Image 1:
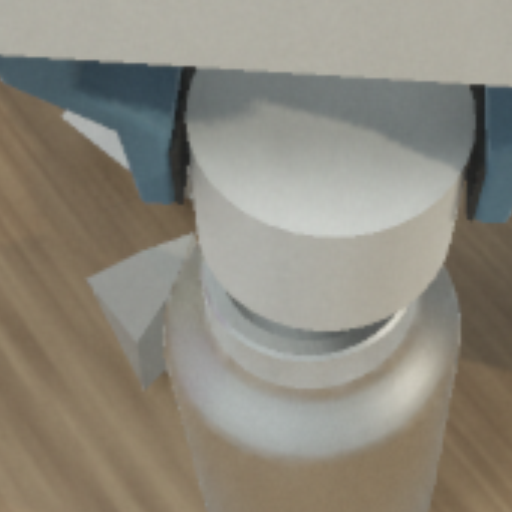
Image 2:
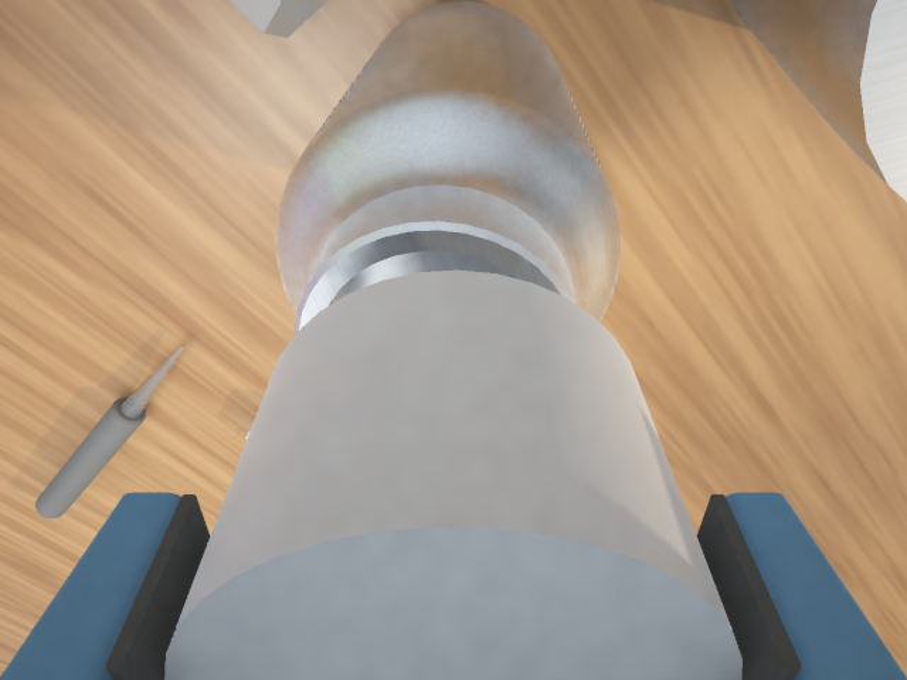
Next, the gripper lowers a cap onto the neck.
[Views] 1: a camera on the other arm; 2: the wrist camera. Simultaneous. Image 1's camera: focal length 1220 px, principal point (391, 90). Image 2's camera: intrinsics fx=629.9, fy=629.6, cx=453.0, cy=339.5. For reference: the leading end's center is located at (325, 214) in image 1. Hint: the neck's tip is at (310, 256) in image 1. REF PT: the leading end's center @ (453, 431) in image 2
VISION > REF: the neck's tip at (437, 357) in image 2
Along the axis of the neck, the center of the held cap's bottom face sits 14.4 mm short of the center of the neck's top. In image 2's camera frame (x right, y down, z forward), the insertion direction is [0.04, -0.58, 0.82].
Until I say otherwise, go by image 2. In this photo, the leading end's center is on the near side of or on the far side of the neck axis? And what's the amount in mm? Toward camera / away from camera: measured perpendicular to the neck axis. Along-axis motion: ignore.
near side, 0.5 mm

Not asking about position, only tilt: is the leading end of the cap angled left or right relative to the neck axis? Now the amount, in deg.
left, 2.4°

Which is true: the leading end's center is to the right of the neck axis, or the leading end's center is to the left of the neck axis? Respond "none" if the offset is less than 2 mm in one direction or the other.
right

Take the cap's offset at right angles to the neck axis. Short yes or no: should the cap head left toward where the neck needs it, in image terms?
Yes
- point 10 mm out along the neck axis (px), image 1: (309, 228)
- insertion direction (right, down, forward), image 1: [-0.03, 0.59, 0.81]
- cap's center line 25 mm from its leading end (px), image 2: (453, 643)
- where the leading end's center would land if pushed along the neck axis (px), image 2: (458, 356)
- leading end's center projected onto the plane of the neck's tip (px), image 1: (326, 256)

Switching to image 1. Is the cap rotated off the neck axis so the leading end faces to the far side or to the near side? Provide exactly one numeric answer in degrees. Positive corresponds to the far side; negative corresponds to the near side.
0.2
